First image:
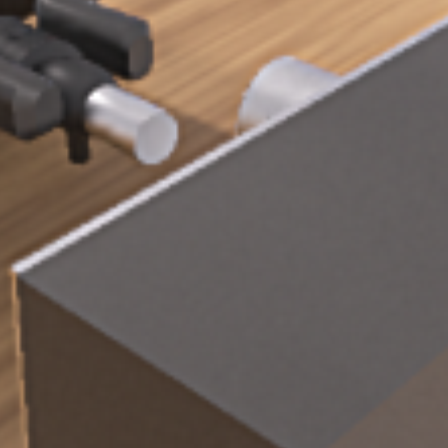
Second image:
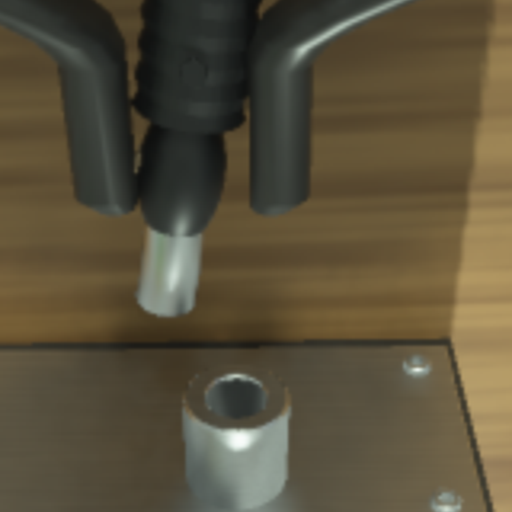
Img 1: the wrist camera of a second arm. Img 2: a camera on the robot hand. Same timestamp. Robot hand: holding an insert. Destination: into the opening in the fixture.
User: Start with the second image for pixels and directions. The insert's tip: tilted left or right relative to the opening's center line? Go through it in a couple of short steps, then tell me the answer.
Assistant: Tip at (165, 300)
30 mm back along its center line: (193, 71)
If it were straight, that would be at (154, 78)
The difference has a component of 39.1 px right
At about 9.14 px/mm, that's 39.1 / 9.14 = 4.3 mm
Its tail end leans asin(4.3 / 30) = 8° that way, so its tip points left
Answer: Left
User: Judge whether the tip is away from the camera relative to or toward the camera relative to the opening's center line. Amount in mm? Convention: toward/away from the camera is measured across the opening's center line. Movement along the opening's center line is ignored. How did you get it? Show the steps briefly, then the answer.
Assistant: The second image: tip at (165, 300), opening at (236, 396)
The first image: tip at (156, 138), opening at (271, 107)
Let g be the gap along the axis, d the offset away from the second image's camera, and s the offset to the right in the second image
s ≈ -8.8 mm
In the second image it looks 12.1 mm out along the axis: 0.75 g + 0.67 d + 0.03 s = 12.1
In the first image it looks 11.8 mm out along the axis: 0.84 g - 0.32 d - 0.44 s = 11.8
Solving: g = 11.5 mm, d = 5.5 mm
Answer: 5.5 mm away
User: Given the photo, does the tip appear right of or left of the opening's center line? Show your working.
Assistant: Tip at (165, 300), opening at (236, 396)
Gap along the axis ≈ 11.6 mm
Pushed straight in, it lands at (169, 370)
Its miss has a component of 66.7 px left
Scale that way ≈ 7.57 px/mm
Offset = 66.7 / 7.57 = 8.8 mm
Answer: Left
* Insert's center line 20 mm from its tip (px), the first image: (69, 92)
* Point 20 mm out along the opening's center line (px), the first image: (156, 57)
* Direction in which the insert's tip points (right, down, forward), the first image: [0.57, 0.24, -0.79]
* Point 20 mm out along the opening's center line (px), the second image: (236, 270)
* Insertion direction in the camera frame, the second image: [-0.02, 0.72, 0.70]
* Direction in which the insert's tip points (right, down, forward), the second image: [-0.16, 0.77, 0.62]
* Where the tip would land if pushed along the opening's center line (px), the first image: (224, 171)
